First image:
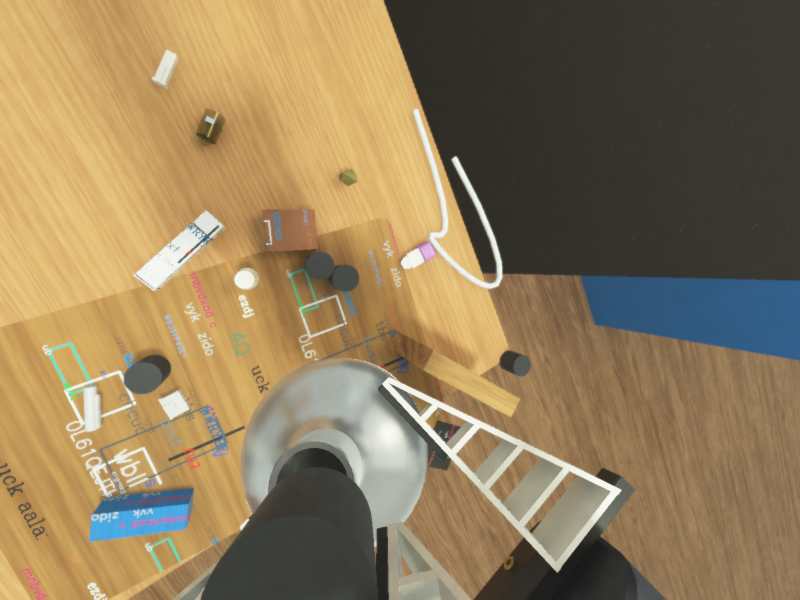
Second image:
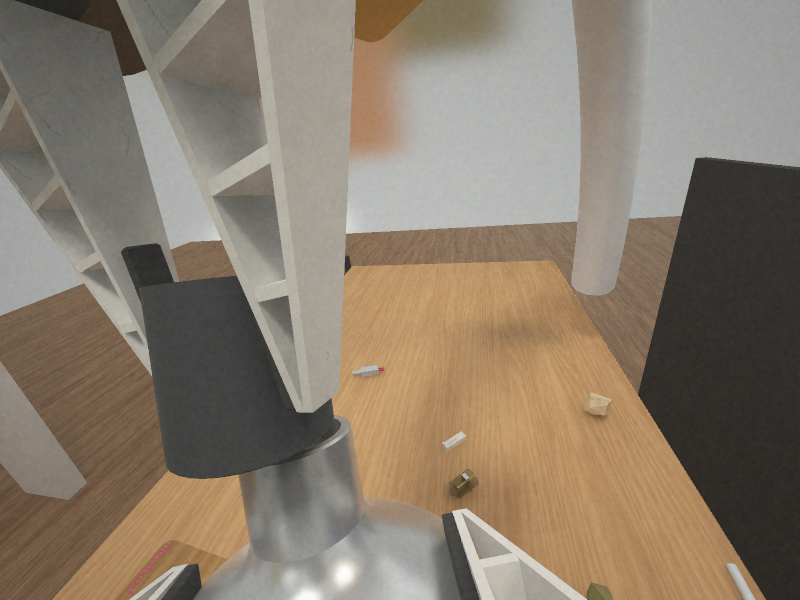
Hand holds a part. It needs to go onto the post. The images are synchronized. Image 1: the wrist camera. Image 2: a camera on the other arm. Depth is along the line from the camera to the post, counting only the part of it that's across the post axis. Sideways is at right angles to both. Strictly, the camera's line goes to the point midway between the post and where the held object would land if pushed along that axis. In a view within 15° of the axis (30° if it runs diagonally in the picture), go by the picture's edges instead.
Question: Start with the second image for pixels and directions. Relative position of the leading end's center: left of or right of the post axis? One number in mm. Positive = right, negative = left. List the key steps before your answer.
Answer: Leading end at (257, 433), post at (295, 435)
Gap along the axis ≈ 3.9 mm
Pushed straight on, it lands at (260, 455)
Its miss has a component of 37.9 px left
Scale that way ≈ 5.84 px/mm
Offset = 37.9 / 5.84 = 6.5 mm
=> -6.5
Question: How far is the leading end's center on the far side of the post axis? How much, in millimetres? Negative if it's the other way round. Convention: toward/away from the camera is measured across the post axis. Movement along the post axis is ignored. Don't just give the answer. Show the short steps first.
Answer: The second image: leading end at (257, 433), post at (295, 435)
The first image: leading end at (313, 530), post at (312, 487)
Let g be the gap along the axis, d the offset away from the second image's camera, and s the offset to the right in the second image
s ≈ -6.5 mm
In the second image it looks 2.1 mm out along the axis: 0.95 g + 0.31 d + 0.01 s = 2.1
In the first image it looks 5.8 mm across the axis (right is positive): -0.99 d - 0.16 s = 5.8
Solving: g = 3.8 mm, d = -4.8 mm
=> -4.8
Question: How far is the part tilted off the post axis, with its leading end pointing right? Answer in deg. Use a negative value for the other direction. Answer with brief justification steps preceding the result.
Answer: Leading end at (257, 433)
20 mm back along its center line: (241, 322)
If it were straight, that would be at (238, 322)
The difference has a component of 4.0 px right
At about 6.27 px/mm, that's 4.0 / 6.27 = 0.6 mm
Its tail end leans asin(0.6 / 20) = 2° that way, so its leading end points left
=> -2
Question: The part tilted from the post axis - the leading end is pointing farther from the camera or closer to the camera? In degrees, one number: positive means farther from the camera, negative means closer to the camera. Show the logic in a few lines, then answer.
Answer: If it were straight, the part would be seen about 74° from end-on
It's seen about 69° from end-on
Its tail end leans 74 - 69 = 5° closer to the camera, so its leading end points farther from the camera
=> 5
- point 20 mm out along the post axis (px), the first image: (288, 523)
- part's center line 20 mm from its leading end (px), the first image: (298, 584)
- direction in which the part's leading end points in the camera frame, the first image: [-0.11, 0.22, 0.97]
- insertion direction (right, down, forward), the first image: [-0.02, 0.22, 0.97]
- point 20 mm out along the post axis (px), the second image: (278, 335)
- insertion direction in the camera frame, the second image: [0.18, 0.98, -0.02]
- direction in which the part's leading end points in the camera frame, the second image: [0.12, 0.99, 0.05]
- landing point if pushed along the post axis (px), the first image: (317, 523)
